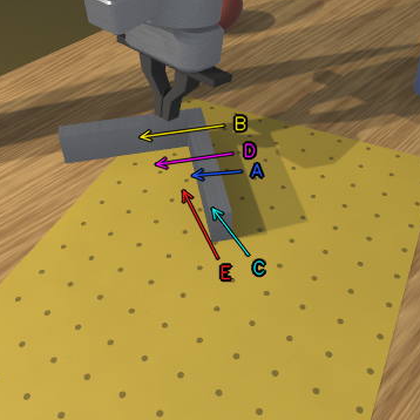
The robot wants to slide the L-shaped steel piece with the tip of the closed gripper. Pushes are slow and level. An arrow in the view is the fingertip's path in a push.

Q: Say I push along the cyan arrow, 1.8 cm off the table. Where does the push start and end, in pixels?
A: From (248, 255) to (212, 208)

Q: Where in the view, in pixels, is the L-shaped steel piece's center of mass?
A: (167, 153)

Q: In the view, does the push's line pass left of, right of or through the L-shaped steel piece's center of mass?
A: Through it

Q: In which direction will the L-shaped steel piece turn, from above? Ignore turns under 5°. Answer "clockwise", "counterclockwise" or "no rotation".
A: no rotation
